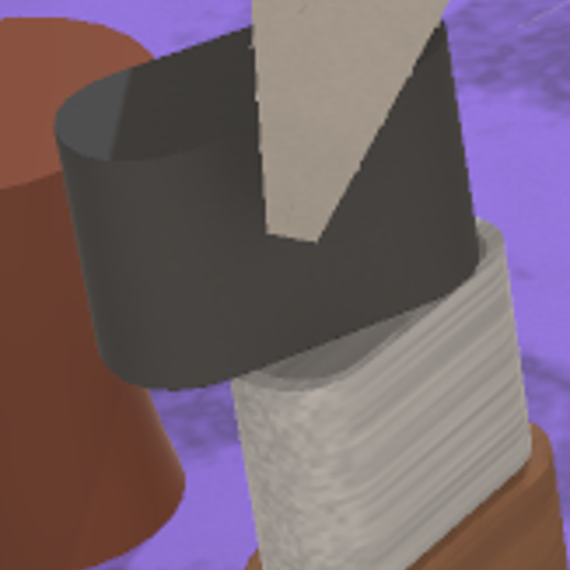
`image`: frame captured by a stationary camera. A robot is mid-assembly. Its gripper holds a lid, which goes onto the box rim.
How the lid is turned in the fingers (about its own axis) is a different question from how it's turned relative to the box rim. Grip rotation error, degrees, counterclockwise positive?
+30°
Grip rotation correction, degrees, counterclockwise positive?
-30°
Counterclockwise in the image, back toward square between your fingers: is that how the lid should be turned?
No
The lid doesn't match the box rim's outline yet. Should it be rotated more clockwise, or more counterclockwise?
It should be rotated more counterclockwise.
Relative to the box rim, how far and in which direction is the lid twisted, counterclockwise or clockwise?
It's twisted 26° clockwise.
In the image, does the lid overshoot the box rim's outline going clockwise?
Yes.
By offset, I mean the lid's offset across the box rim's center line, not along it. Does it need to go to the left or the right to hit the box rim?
right
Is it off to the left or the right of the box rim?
left
